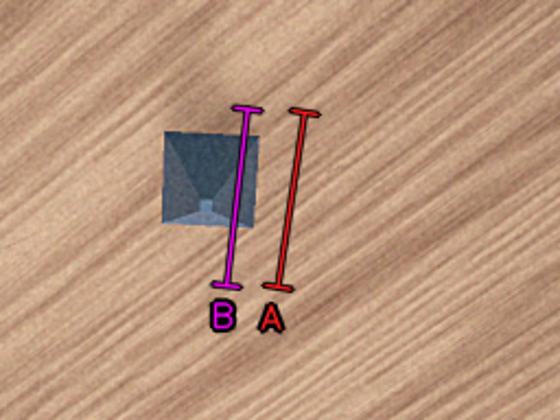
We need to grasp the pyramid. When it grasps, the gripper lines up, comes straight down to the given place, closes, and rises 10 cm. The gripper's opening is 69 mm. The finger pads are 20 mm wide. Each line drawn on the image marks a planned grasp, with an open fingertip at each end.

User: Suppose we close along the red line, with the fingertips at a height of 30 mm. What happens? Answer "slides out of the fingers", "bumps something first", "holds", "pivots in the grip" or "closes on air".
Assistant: closes on air
